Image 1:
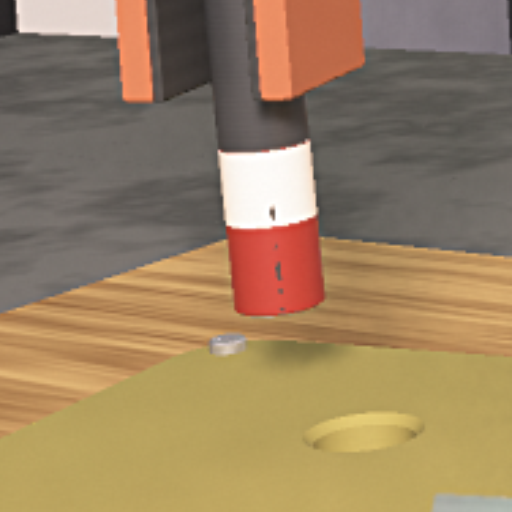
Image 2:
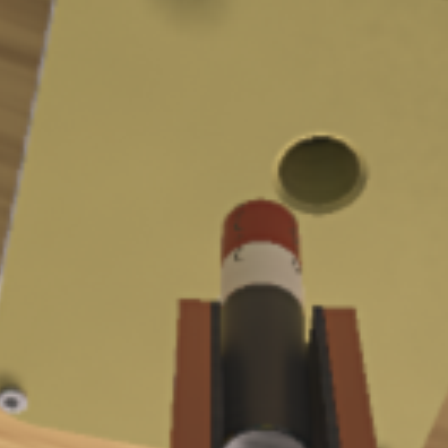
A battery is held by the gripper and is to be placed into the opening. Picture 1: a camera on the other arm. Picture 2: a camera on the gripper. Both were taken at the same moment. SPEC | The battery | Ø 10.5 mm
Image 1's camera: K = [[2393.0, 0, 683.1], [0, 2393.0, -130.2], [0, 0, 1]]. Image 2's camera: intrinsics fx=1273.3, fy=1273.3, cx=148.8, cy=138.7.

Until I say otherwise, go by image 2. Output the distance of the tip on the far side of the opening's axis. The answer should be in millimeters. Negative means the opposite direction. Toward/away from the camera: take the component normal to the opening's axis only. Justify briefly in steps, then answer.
Image 2: tip at (260, 230), opening at (319, 174)
Image 1: tip at (280, 306), opening at (363, 431)
Let g be the gap along the axis, d the offset away from image 2's camera, and s the offset to the right in image 2
s ≈ -9.0 mm
In image 2 it looks 6.4 mm out along the axis: 0.54 g + 0.84 d + 0.04 s = 6.4
In image 1 it looks 15.2 mm out along the axis: 0.95 g - 0.29 d - 0.07 s = 15.2
Solving: g = 14.9 mm, d = -1.5 mm
Answer: -1.5
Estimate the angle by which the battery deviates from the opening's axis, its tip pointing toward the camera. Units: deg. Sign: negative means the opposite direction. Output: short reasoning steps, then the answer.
If it were straight, the battery would be seen about 35° from end-on
It's seen about 34° from end-on
Its tail end leans 35 - 34 = 1° toward the camera, so its tip points away from the camera
Answer: -1
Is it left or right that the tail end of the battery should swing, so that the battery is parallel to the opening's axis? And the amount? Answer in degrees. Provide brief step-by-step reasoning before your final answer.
Tip at (260, 230)
30 mm back along its center line: (262, 376)
If it were straight, that would be at (269, 377)
The difference has a component of 6.2 px left
At about 8.67 px/mm, that's 6.2 / 8.67 = 0.7 mm
Its tail end leans asin(0.7 / 30) = 1° that way, so its tip points right
Answer: Right, 1°
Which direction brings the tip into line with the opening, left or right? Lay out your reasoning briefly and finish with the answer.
Tip at (260, 230), opening at (319, 174)
Gap along the axis ≈ 14.8 mm
Pushed straight in, it lands at (256, 172)
Its miss has a component of 62.3 px left
Scale that way ≈ 6.89 px/mm
Offset = 62.3 / 6.89 = 9.0 mm
Answer: Right
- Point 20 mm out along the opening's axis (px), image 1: (351, 262)
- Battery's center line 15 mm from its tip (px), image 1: (267, 178)
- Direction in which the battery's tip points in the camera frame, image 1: [0.09, 0.99, 0.08]
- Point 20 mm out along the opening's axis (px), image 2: (330, 255)
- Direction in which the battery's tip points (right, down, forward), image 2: [0.06, -0.50, 0.86]
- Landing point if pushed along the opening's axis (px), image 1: (290, 430)
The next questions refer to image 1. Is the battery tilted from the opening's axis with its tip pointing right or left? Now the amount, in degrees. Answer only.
Right, 1°
